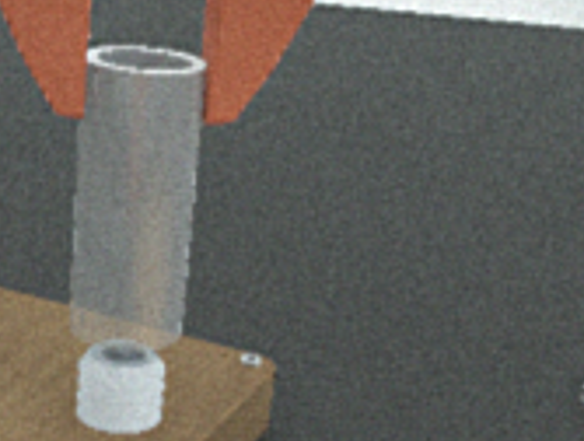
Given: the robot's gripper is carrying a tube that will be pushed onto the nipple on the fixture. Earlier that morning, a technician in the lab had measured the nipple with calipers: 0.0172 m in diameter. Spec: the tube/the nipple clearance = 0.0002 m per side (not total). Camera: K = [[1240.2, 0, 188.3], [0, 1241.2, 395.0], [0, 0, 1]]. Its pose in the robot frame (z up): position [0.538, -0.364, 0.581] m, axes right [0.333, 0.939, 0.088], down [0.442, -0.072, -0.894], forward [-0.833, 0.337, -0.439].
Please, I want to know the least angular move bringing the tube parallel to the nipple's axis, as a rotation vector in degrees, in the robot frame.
[0, 0, 0]
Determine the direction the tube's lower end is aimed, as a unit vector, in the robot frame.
[0.00, 0.00, -1.00]
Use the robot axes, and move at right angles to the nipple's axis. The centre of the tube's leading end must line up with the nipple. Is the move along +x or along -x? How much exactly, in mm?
0 mm
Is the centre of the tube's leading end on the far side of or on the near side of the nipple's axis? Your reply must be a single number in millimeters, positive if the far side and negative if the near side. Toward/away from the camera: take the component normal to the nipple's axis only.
0
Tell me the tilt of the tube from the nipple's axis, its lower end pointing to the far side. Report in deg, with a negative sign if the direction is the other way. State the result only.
0
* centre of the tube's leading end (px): [125, 329]
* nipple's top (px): [123, 353]
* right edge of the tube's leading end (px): [180, 333]
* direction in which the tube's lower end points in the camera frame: [-0.09, 0.89, 0.44]
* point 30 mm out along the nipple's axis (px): [133, 207]
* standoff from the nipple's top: 5 mm
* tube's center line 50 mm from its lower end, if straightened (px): [143, 71]
